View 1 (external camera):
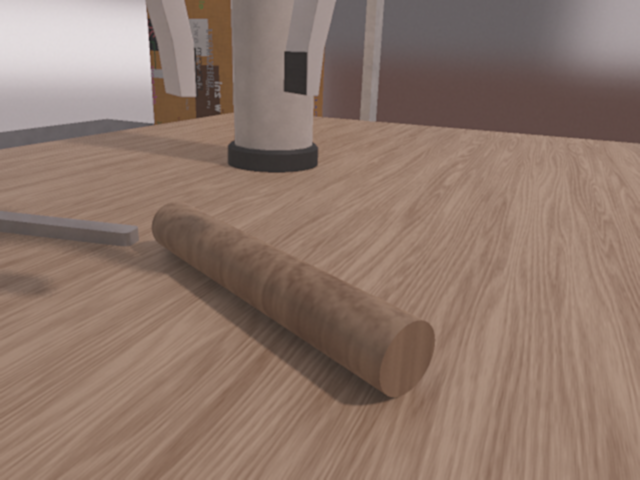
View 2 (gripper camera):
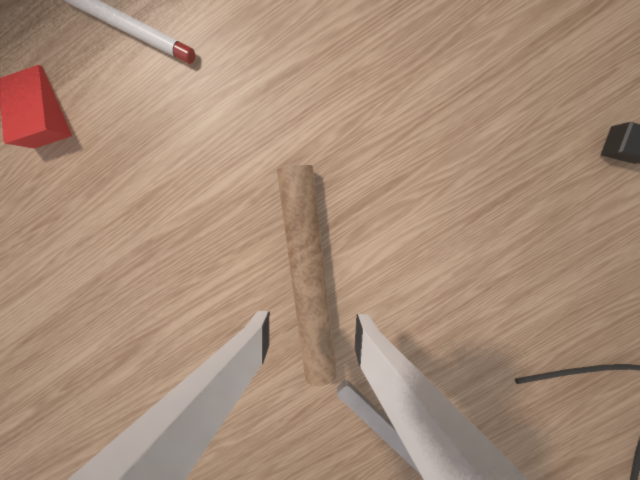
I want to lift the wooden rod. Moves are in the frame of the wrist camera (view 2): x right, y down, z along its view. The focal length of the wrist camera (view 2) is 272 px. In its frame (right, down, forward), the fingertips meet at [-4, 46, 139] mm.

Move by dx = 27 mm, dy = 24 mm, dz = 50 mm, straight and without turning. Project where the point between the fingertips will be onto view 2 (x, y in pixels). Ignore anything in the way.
[353, 341]

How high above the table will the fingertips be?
44 mm

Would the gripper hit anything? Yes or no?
No

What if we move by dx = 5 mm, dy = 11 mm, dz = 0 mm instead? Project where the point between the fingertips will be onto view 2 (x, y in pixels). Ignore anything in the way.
[322, 350]

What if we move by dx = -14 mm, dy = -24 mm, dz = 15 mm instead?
[288, 279]

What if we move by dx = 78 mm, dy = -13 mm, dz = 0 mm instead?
[465, 304]
